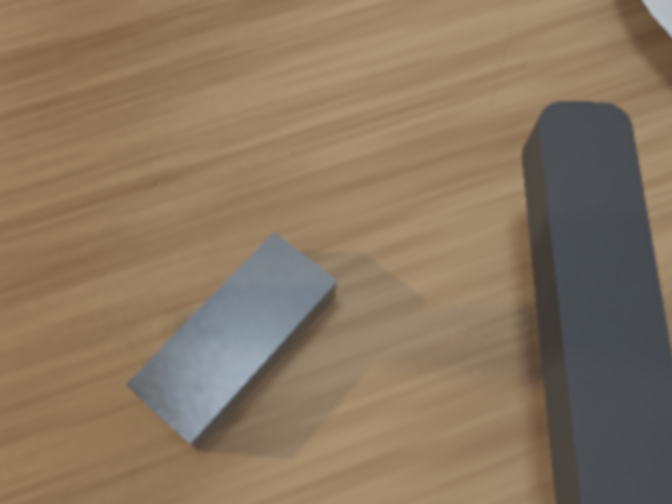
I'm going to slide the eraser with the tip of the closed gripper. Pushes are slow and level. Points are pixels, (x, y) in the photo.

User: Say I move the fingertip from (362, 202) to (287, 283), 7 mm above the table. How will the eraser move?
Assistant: It slides along with almost no turn.
